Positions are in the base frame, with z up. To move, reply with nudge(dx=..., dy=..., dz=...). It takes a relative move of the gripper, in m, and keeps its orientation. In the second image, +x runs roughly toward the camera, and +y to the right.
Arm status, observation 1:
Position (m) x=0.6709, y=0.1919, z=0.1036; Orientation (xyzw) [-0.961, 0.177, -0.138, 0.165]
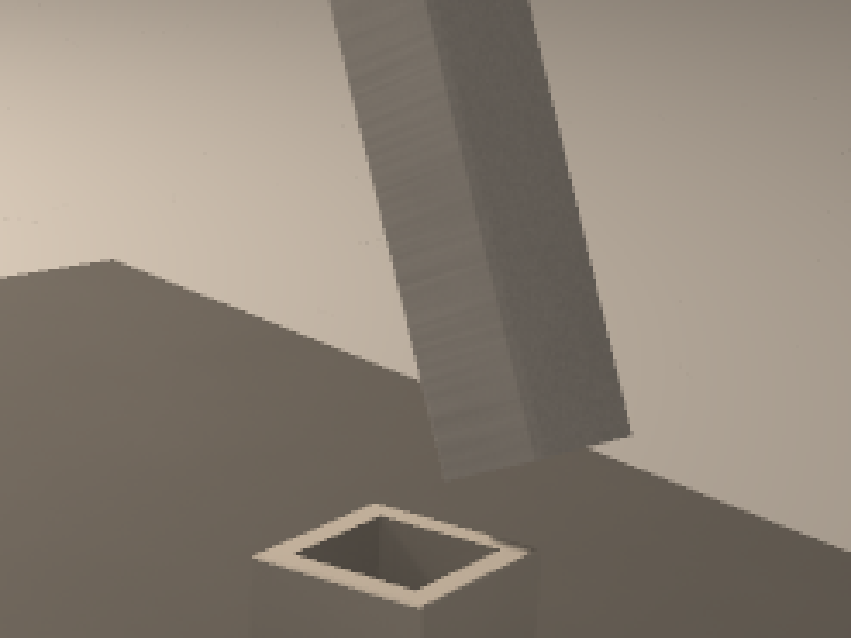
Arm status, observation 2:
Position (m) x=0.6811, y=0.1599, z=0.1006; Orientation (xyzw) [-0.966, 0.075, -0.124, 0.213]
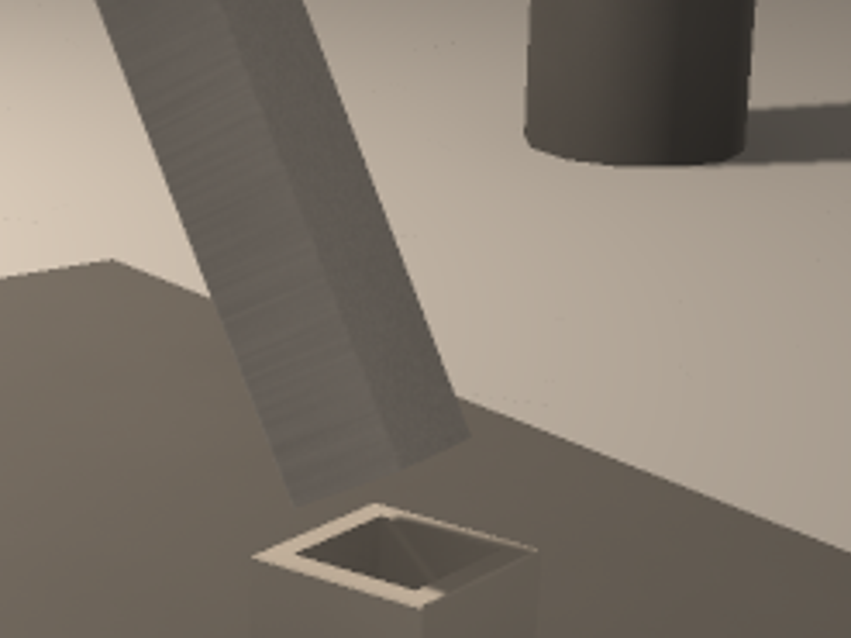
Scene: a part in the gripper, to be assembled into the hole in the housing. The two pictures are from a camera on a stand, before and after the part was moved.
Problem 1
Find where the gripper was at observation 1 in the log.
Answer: x=0.6709, y=0.1919, z=0.1036
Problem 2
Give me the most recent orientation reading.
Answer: [-0.966, 0.075, -0.124, 0.213]
